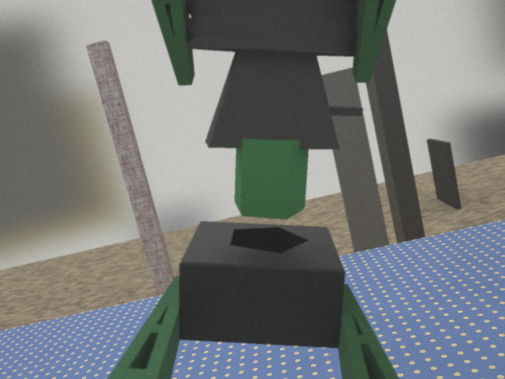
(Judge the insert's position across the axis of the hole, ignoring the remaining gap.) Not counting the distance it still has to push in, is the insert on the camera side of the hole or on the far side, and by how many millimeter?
On the far side, 3 mm.
